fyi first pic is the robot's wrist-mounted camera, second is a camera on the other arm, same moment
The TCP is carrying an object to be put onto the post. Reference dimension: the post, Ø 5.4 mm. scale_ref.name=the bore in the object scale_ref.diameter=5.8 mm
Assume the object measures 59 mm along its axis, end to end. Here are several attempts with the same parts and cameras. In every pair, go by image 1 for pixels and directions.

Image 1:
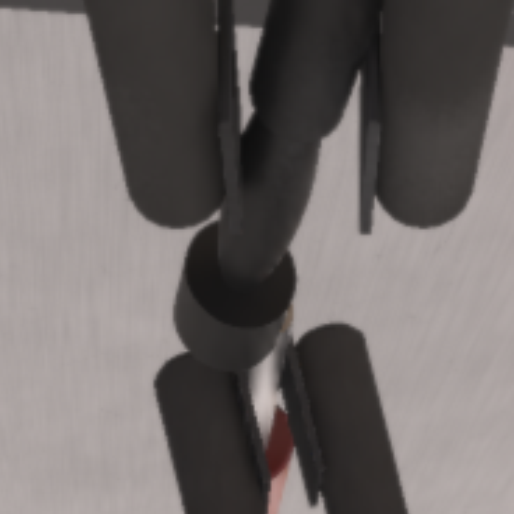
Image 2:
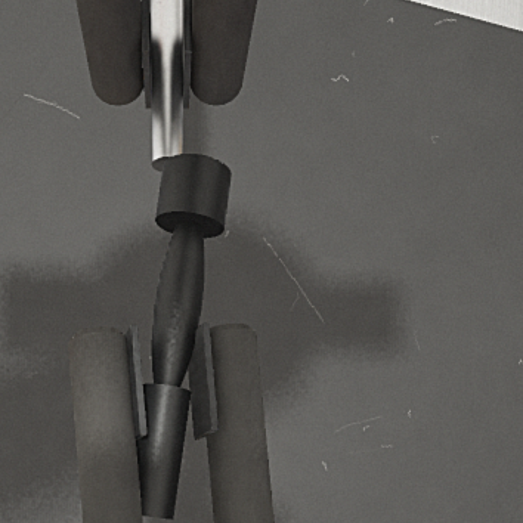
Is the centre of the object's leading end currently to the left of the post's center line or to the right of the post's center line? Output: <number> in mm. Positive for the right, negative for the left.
-4.6
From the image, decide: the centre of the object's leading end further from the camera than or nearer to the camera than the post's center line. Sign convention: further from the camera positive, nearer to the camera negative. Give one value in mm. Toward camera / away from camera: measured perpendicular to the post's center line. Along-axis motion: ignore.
-2.3
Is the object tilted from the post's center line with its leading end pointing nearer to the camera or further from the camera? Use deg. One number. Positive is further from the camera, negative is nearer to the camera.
-7
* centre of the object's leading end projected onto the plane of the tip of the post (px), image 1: (225, 324)

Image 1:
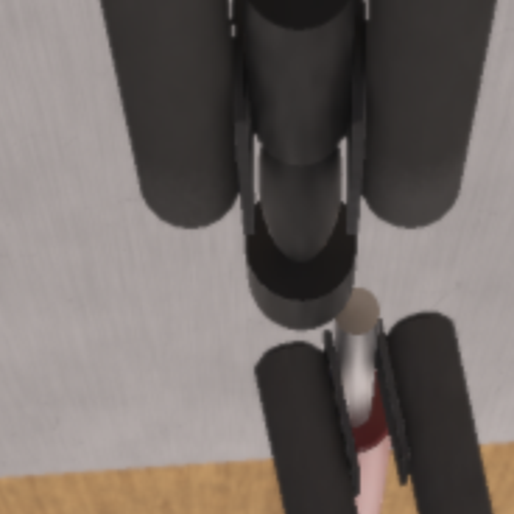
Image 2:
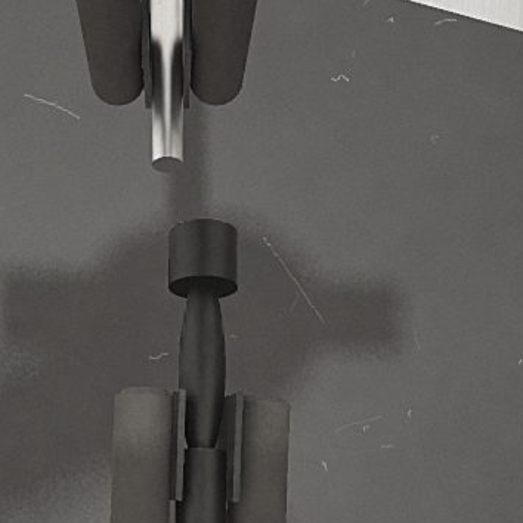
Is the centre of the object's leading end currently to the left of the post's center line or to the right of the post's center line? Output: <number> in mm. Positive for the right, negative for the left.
-6.3
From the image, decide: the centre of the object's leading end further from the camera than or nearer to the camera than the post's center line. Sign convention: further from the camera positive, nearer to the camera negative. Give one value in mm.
0.1
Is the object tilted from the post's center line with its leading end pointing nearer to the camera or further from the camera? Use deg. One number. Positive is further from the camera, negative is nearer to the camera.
0
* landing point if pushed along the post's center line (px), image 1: (303, 310)

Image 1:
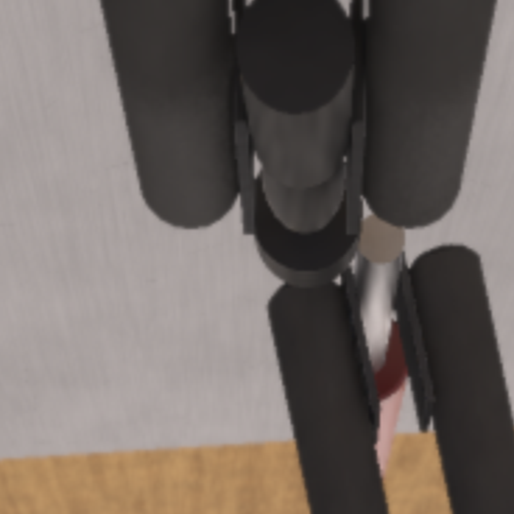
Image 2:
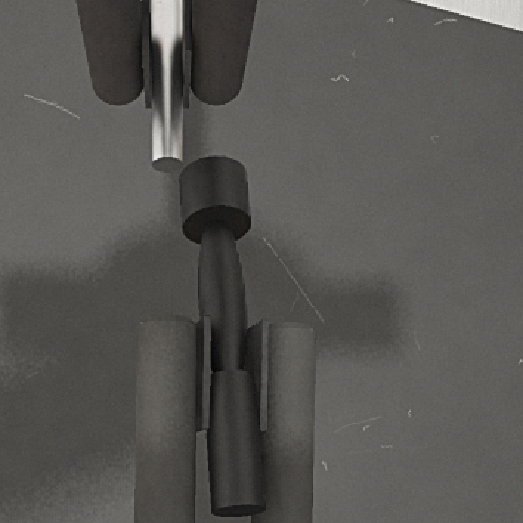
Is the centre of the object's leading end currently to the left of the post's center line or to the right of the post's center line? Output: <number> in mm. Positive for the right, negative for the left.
-8.1
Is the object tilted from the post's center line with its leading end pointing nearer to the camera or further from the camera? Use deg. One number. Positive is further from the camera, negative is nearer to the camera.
9
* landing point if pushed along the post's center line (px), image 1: (307, 232)
